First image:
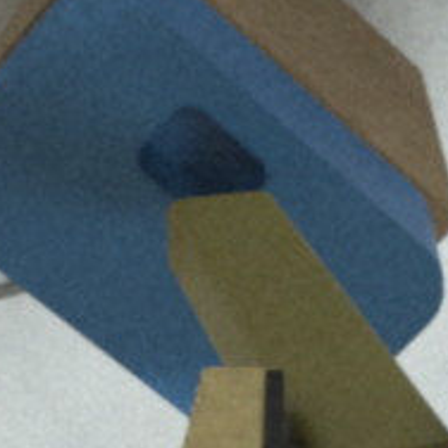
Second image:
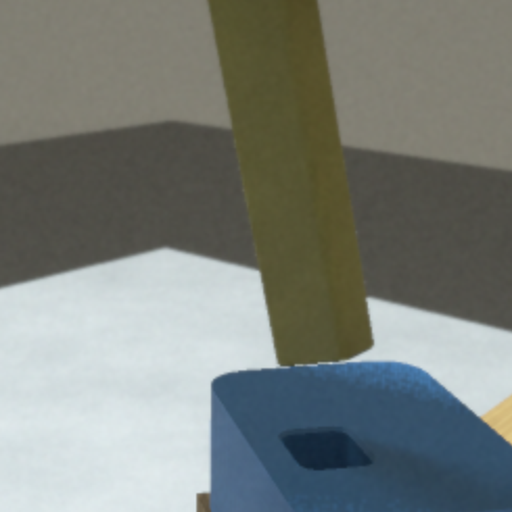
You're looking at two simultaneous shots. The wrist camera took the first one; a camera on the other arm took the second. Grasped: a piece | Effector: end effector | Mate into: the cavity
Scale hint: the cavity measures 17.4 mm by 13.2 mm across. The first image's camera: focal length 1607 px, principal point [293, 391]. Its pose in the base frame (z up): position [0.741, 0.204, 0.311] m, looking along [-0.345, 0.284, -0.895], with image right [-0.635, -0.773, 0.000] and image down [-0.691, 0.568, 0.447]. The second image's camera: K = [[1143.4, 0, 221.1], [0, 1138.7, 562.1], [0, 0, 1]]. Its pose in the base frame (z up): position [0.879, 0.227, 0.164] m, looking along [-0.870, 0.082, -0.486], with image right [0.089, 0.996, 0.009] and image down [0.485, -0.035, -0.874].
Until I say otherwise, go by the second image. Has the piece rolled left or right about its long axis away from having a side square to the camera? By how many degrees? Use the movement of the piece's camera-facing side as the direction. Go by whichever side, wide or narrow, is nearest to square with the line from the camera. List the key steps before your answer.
Across its tip, its midline runs from [292, 360] to [361, 354]
Square to the camera, that would run from [286, 365] to [365, 349]
So it's rolled about 32° left
Answer: left, 32°
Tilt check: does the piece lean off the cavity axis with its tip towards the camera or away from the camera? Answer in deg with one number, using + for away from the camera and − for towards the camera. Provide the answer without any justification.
-9
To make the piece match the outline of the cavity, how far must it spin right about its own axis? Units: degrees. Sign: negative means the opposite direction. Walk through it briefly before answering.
Across its tip, its midline runs from [292, 360] to [361, 354]
Matched to the cavity, that would run from [314, 353] to [338, 361]
So it's rolled about 42° right
Answer: -42
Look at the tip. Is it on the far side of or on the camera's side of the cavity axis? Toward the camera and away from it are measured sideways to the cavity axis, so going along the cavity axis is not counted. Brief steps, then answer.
The second image: tip at [326, 357], cavity at [326, 447]
The first image: tip at [220, 230], cavity at [202, 168]
Let g be the gap along the axis, d the offset away from the second image's camera, and s the offset to the right in the second image
s ≈ -0.9 mm
In the second image it looks 16.0 mm out along the axis: 0.92 g + 0.39 d = 16.0
In the first image it looks 4.0 mm across the axis (right is positive): 0.62 d - 0.78 s = 4.0
Solving: g = 15.1 mm, d = 5.3 mm
Answer: far side
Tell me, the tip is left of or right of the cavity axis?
left
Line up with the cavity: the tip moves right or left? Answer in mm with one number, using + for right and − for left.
0.9
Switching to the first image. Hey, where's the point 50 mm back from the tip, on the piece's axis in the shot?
[323, 389]
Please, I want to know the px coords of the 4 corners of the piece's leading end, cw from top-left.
[170, 202], [269, 192], [269, 258], [172, 268]
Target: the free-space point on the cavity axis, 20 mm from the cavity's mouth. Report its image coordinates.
[194, 215]
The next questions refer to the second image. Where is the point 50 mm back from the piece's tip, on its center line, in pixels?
[273, 60]
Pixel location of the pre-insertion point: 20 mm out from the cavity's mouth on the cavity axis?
[332, 340]
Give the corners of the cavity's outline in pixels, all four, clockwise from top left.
[277, 432], [344, 426], [377, 463], [305, 469]
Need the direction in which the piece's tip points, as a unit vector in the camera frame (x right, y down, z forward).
[0.20, 0.93, 0.31]
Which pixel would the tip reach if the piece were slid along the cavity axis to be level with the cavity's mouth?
[321, 435]
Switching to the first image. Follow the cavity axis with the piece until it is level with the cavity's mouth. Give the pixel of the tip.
[224, 195]
